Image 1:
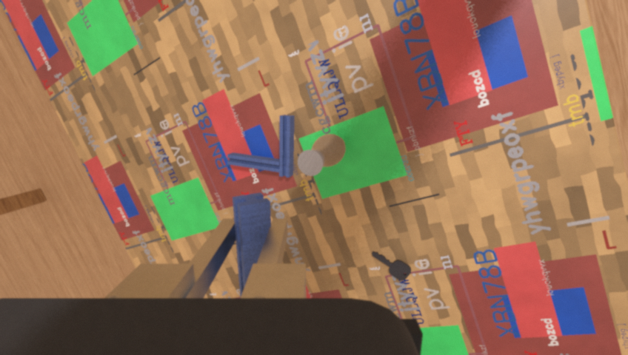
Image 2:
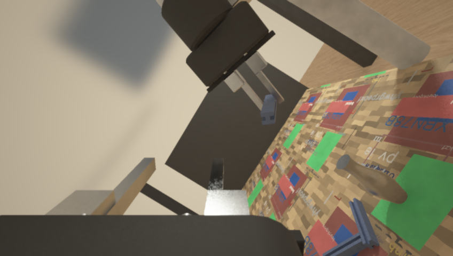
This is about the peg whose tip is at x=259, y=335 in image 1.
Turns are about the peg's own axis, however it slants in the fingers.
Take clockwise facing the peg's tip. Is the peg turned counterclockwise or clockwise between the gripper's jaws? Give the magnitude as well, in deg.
Clockwise, 29°
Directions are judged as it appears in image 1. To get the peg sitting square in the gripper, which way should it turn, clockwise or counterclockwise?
Clockwise
